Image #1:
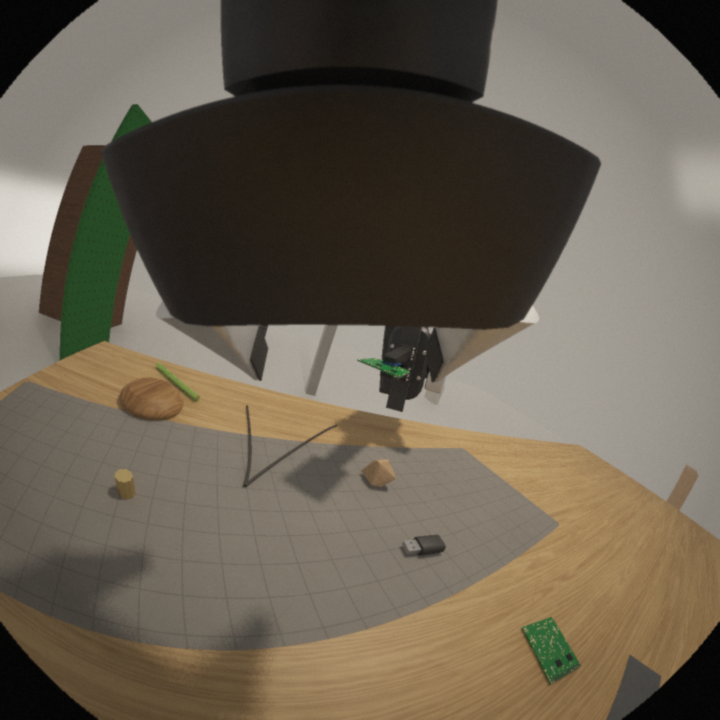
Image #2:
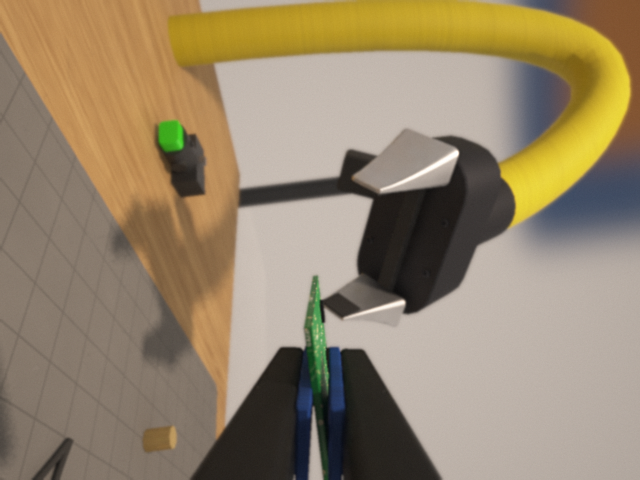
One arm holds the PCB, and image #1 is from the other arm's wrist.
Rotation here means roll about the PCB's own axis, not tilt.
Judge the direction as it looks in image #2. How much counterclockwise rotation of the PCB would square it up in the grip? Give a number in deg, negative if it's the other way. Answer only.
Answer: -8

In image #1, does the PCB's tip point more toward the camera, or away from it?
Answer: toward

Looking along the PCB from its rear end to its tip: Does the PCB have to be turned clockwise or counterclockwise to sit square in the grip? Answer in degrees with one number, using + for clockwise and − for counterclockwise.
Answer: 8

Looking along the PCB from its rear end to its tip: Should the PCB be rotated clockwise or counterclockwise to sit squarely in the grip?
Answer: clockwise

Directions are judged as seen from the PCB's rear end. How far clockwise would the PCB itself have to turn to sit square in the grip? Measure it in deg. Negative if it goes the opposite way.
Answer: 8
